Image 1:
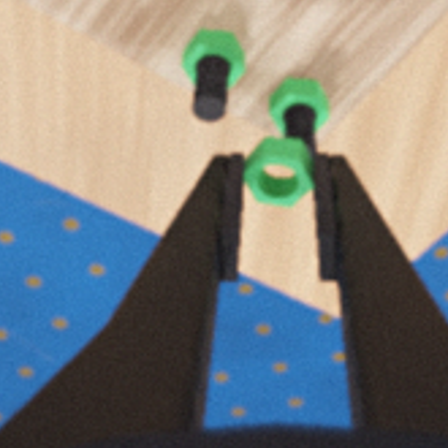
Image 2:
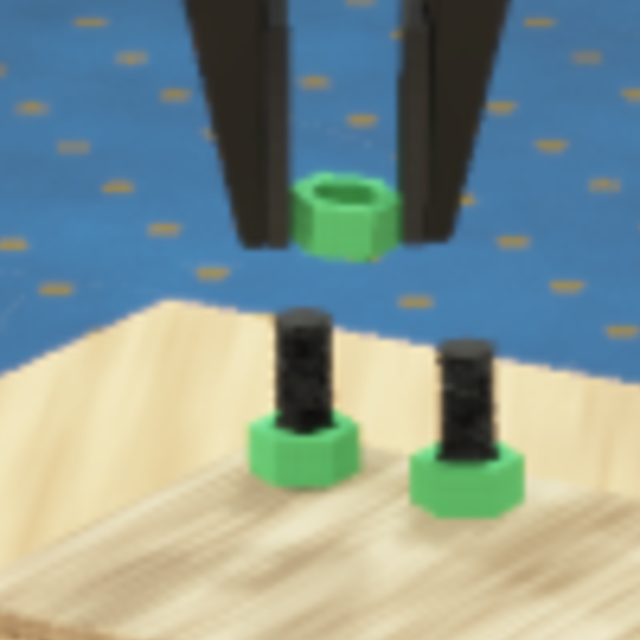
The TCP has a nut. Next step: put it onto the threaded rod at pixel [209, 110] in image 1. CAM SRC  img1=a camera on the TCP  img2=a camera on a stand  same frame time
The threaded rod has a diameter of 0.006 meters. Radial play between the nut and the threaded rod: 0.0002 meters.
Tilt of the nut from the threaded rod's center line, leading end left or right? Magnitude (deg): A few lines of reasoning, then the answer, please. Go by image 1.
Leading end at (280,160)
10 mm back along its center line: (273,203)
If it were straight, that would be at (280,207)
The difference has a component of 7.4 px left
At about 6.79 px/mm, that's 7.4 / 6.79 = 1.1 mm
Its back end leans asin(1.1 / 10) = 6° that way, so its leading end points right
Final answer: Right, 6°
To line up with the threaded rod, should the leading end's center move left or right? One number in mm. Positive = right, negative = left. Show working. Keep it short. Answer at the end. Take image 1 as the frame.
Leading end at (280,160), threaded rod at (209,110)
Gap along the axis ≈ 10.2 mm
Pushed straight on, it lands at (281,118)
Its miss has a component of 72.2 px right
Scale that way ≈ 6.12 px/mm
Offset = 72.2 / 6.12 = 11.8 mm
Final answer: -11.8
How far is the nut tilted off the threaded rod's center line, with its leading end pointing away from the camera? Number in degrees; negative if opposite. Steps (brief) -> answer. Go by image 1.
If it were straight, the nut would be seen about 43° from end-on
It's seen about 39° from end-on
Its back end leans 43 - 39 = 4° towards the camera, so its leading end points away from the camera
Final answer: +4
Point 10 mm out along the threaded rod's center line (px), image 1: (205,152)
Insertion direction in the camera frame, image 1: [-0.02, -0.58, 0.82]
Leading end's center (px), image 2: (341,242)
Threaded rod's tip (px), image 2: (466,346)
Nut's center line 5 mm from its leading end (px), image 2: (346,194)
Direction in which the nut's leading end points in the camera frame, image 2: [-0.16, 0.91, 0.38]
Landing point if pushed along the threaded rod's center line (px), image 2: (343,343)
